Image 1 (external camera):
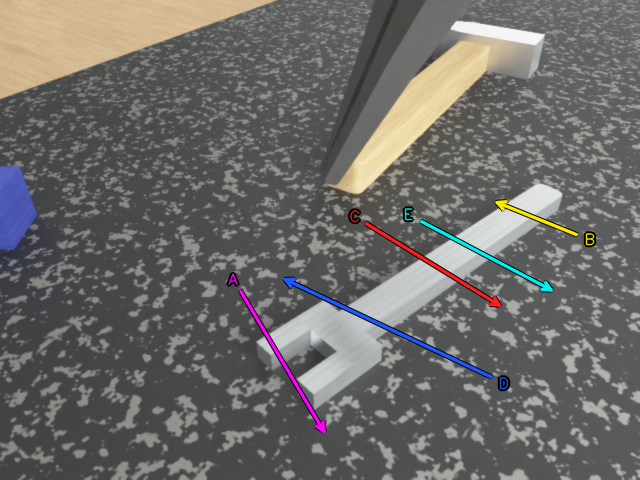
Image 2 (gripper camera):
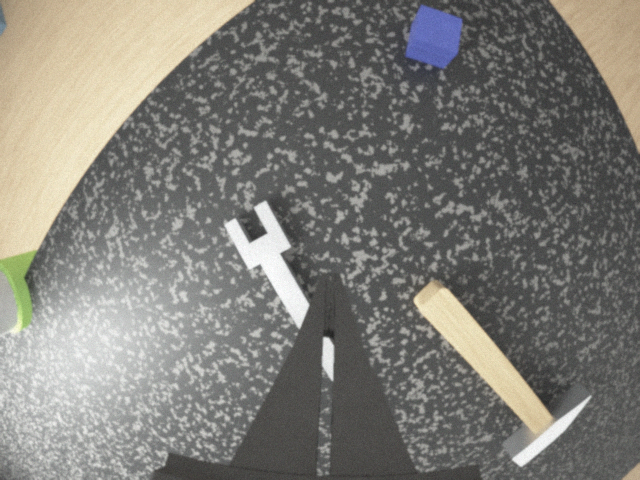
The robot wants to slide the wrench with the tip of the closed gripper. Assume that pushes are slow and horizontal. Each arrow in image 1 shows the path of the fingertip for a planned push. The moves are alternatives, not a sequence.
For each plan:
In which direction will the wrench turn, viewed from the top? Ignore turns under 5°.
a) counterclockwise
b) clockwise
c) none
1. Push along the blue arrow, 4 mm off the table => b
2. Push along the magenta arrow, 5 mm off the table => a
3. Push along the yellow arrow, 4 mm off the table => a
